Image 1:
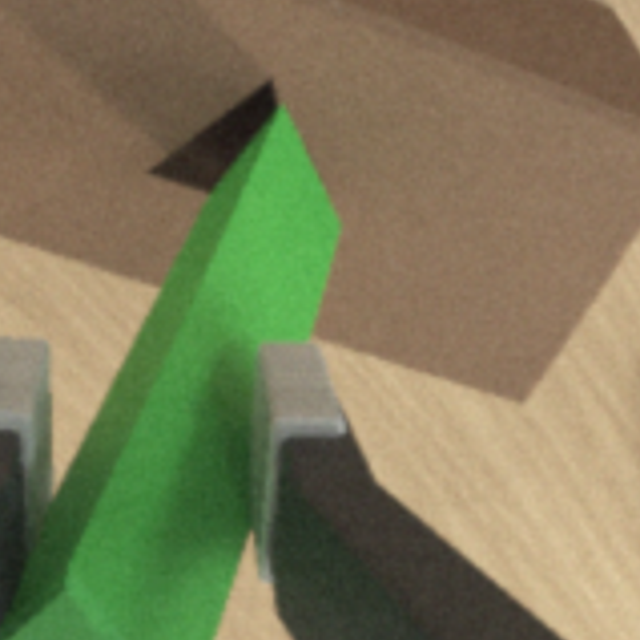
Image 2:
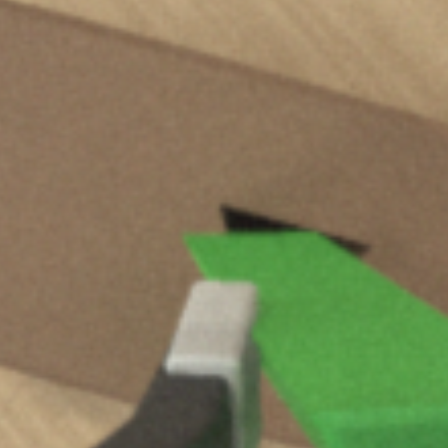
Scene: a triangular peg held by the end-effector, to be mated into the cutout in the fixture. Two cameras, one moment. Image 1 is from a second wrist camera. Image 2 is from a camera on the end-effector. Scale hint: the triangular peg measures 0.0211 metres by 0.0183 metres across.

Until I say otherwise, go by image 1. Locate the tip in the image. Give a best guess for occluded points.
(277, 174)
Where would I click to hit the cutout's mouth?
(239, 160)
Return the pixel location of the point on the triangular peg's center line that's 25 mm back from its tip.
(239, 266)
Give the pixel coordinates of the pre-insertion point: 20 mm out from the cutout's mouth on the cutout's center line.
(228, 235)
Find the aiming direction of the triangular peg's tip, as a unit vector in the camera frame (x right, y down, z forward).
[0.32, -0.53, 0.79]
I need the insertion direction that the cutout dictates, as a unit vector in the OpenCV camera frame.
[0.17, -0.57, 0.80]
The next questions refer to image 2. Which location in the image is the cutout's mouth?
(284, 269)
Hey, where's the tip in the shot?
(247, 271)
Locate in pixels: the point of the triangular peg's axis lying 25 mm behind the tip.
(280, 307)
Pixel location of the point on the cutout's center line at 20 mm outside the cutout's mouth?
(292, 292)
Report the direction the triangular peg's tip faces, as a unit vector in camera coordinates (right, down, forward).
[-0.24, -0.12, 0.96]
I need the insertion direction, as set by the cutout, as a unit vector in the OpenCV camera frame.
[-0.09, -0.09, 0.99]
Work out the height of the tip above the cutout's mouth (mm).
2.9
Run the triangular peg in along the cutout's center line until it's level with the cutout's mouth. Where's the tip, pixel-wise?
(247, 268)
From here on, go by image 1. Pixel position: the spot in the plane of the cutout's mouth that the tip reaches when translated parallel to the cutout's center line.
(278, 164)
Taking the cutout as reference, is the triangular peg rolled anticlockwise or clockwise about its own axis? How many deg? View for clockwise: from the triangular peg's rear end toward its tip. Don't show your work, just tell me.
15° anticlockwise
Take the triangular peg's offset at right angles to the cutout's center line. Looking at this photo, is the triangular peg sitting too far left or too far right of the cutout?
It's sitting too far right.
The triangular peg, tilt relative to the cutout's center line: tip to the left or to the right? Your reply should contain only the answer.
right
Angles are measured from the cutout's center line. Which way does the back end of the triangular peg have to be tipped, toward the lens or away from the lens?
Away from the lens
